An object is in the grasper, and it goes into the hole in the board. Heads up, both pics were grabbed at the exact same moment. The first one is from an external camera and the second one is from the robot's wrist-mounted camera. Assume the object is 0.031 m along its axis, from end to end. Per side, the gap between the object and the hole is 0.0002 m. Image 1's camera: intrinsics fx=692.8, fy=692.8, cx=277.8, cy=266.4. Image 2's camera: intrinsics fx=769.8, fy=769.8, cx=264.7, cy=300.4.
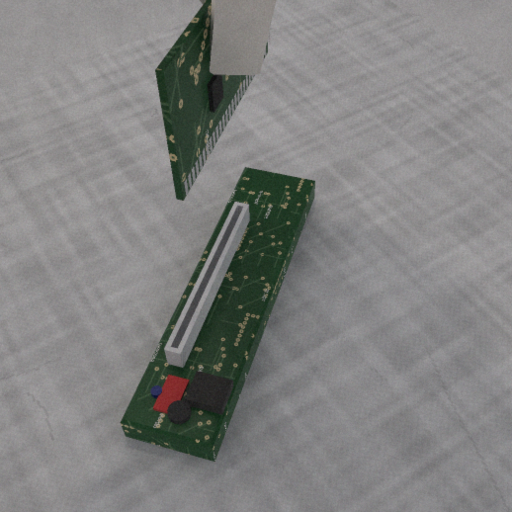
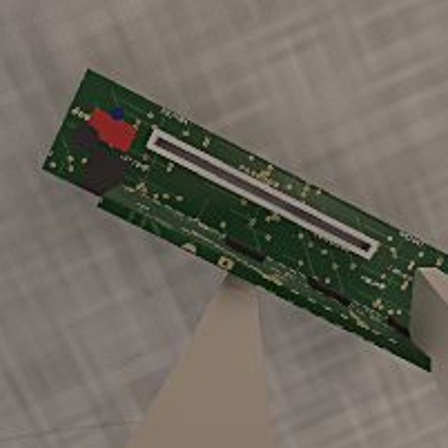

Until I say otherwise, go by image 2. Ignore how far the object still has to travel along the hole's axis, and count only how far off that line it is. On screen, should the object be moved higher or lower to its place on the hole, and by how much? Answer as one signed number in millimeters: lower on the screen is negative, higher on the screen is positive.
+8.3 mm
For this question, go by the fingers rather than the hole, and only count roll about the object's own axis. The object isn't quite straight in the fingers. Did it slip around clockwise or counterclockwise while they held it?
It slipped around clockwise, 26 degrees.
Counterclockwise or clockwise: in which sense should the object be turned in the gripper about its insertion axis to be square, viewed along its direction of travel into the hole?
Counterclockwise
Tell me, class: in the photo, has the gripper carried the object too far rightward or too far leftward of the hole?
It has carried it too far leftward.
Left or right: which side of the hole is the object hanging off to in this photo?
left
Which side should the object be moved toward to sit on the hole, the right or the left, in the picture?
right
